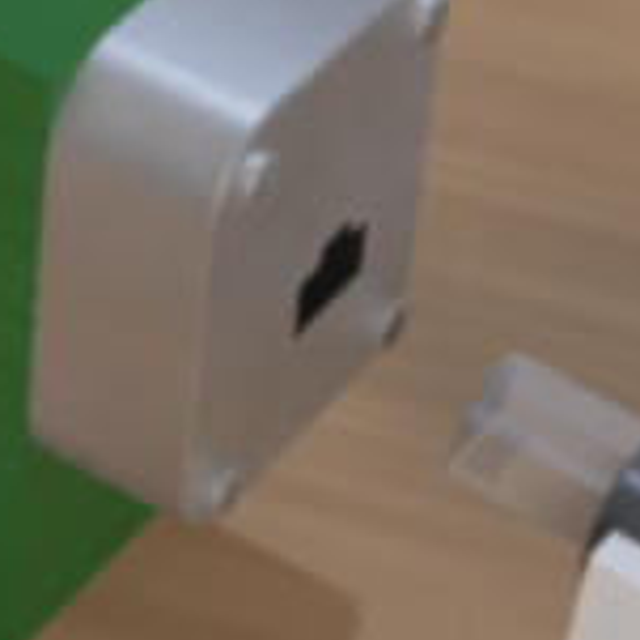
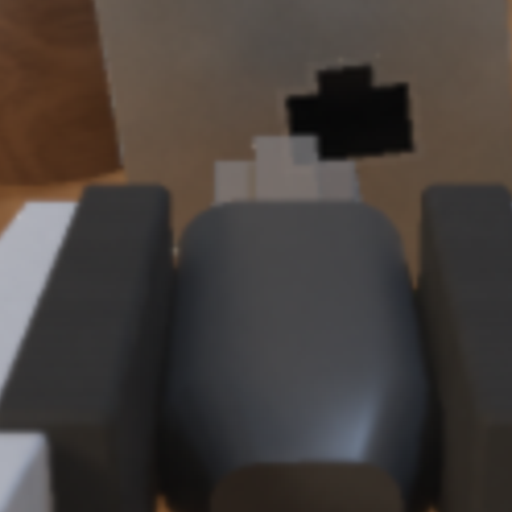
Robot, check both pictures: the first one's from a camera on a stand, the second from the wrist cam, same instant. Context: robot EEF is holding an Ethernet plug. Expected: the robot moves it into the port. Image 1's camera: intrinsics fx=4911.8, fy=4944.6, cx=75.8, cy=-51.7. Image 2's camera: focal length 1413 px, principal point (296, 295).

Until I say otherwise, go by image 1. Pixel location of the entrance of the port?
(330, 278)
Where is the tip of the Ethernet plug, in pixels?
(482, 411)
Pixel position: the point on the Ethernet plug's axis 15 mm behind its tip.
(629, 493)
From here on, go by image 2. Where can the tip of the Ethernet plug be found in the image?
(284, 196)
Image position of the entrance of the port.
(350, 124)
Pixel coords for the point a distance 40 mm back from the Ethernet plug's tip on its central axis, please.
(301, 455)
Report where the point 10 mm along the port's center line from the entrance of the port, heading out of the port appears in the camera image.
(353, 153)
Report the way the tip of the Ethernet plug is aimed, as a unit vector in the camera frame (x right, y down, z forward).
[-0.03, -0.45, 0.89]
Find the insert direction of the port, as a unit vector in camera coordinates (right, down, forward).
[0.00, -0.38, 0.93]
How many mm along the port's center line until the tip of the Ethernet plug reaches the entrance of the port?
19.9 mm
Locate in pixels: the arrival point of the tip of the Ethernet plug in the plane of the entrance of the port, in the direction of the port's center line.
(287, 133)
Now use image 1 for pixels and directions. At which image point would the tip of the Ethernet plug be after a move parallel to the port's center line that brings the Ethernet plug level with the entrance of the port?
(293, 316)
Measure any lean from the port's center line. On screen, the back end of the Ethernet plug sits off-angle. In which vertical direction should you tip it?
Up
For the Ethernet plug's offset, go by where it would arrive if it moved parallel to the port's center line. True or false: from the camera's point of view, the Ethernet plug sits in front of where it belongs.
True
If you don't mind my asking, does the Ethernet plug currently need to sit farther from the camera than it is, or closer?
farther
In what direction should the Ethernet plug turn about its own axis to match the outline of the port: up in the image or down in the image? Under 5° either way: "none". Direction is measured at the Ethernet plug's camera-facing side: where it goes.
Down
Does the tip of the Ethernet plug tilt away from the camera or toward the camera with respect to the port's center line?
Toward
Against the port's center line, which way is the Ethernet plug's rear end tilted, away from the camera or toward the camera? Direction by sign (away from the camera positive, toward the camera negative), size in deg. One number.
+5
